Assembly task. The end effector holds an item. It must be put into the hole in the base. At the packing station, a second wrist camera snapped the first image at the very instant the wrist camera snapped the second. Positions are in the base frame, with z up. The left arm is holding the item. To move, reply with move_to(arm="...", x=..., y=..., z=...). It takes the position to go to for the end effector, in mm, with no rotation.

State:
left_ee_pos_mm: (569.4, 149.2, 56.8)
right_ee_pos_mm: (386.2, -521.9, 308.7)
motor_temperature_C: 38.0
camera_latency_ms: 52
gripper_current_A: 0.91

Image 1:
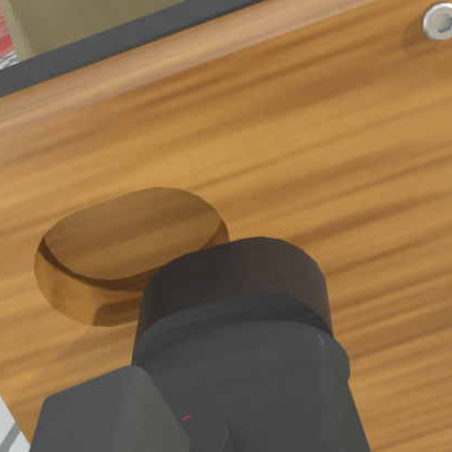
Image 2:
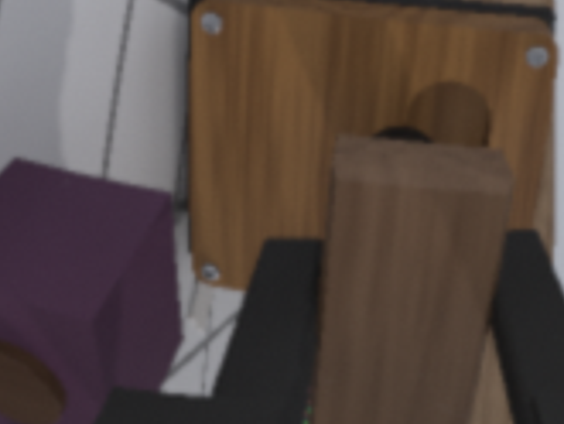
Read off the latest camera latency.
52 ms
